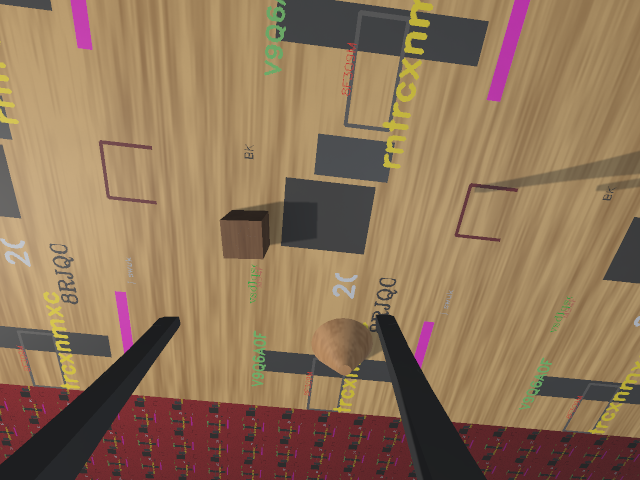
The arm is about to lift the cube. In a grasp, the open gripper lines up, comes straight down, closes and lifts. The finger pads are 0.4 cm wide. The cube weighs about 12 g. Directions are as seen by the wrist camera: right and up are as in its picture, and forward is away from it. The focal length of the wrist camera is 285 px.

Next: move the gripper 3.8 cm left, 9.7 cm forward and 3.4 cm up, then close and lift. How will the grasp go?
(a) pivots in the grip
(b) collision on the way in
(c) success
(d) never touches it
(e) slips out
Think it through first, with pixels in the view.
Open fingertips: (193, 234) and (295, 233)
Their height above the table: 1.5 cm
Way in: clear.
The fingers overlap it by 1.3 cm from their tips.
Width at the pads: 2.7 cm
Once gripped, the pads press on it head-on.
Weight: about 12 g
Center of mass: (246, 233), 0.1 cm horizontally from the middle of where it's gripped
The pads can hold that.
Answer: c

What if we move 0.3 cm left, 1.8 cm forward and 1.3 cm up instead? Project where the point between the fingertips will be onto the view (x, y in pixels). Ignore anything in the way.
(277, 278)

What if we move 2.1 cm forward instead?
(284, 306)

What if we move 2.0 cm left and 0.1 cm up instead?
(223, 317)

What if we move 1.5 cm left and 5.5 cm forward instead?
(266, 292)

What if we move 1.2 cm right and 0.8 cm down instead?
(309, 342)

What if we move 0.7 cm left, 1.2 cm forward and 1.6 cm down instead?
(264, 349)
